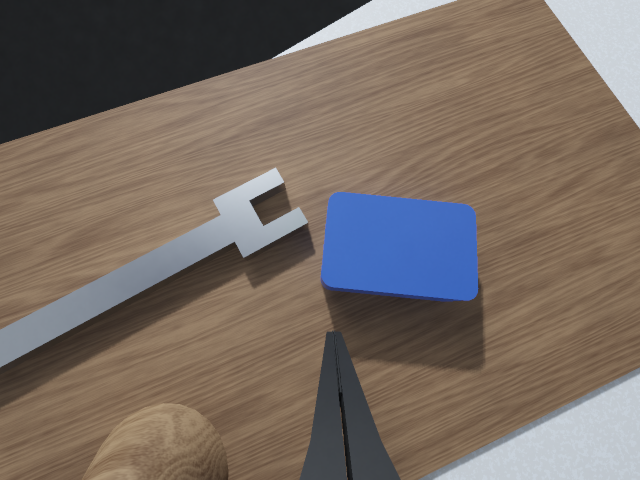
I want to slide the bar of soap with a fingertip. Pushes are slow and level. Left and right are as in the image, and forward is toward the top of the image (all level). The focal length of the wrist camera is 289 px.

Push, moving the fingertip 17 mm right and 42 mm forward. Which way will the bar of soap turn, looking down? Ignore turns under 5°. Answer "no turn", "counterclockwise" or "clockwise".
clockwise

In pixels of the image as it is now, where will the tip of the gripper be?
(363, 258)

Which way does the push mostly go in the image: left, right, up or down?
up

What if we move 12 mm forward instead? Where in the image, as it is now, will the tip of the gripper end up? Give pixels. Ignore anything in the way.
(333, 312)

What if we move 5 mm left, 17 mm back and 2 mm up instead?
(323, 371)

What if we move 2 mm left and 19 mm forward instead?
(329, 299)
